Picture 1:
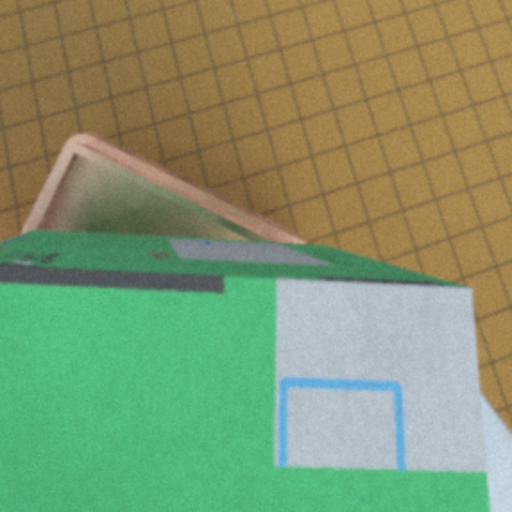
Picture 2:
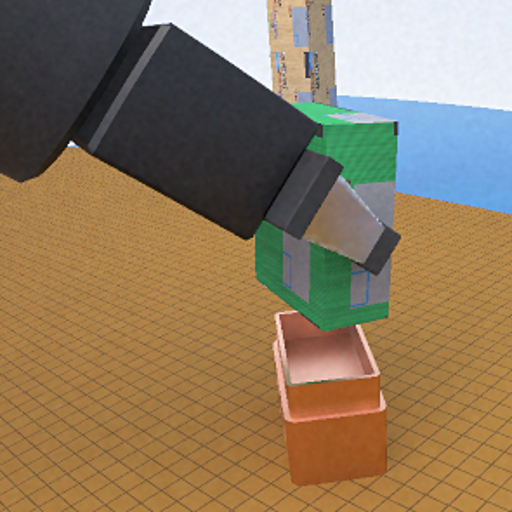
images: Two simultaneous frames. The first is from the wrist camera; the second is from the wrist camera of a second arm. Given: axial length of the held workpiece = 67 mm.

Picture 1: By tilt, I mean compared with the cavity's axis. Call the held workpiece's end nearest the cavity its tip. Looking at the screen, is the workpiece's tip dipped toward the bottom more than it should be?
Yes
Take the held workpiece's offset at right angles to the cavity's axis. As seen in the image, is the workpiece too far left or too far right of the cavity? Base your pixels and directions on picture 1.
Too far right
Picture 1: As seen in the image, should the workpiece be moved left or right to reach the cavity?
Left
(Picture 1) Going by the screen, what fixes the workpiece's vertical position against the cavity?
Bring it higher
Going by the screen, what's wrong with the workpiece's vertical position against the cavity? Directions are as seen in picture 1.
It's low
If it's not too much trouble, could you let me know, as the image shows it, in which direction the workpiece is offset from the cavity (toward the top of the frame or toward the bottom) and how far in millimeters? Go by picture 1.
Toward the bottom of the frame, 2 mm
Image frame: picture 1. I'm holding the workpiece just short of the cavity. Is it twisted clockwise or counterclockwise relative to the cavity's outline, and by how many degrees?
Counterclockwise, 21 degrees.
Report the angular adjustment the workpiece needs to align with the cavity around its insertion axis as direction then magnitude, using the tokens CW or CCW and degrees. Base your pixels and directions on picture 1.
CW 21
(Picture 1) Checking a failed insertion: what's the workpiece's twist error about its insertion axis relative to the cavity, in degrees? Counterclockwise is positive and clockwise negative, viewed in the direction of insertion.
21°
